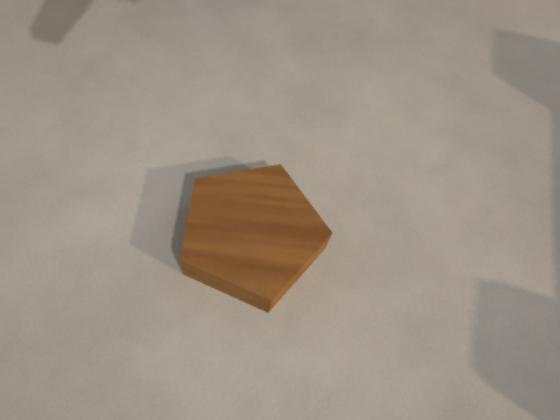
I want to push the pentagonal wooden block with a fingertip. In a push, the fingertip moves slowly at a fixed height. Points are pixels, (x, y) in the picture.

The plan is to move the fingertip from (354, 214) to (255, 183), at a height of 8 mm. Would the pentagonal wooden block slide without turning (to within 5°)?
No
